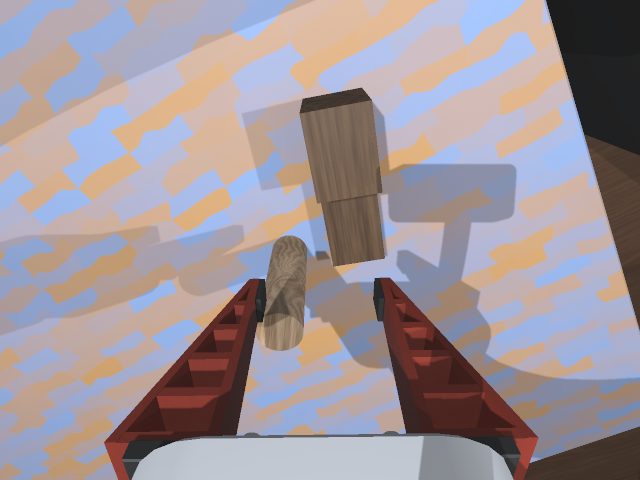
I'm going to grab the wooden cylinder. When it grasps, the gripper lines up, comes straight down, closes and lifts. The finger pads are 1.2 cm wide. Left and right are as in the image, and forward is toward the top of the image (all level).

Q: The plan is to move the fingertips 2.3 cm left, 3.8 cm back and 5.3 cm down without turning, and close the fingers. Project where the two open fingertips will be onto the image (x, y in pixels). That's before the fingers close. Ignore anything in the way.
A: (241, 292) and (322, 291)

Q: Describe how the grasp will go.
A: It's held firmly, and lifts cleanly.

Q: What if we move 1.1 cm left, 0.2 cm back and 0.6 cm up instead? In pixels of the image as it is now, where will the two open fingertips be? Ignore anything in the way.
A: (241, 300) and (351, 299)

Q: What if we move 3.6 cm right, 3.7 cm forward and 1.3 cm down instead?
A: (344, 205) and (454, 204)

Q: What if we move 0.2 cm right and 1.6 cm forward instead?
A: (268, 259) and (380, 257)

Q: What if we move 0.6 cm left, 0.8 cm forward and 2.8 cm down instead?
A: (260, 245) and (356, 244)

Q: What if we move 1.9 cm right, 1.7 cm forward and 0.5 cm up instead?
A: (305, 264) and (420, 262)

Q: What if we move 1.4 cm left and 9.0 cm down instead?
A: (260, 212) and (336, 212)

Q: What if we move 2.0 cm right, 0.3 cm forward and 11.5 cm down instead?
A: (312, 194) and (381, 194)
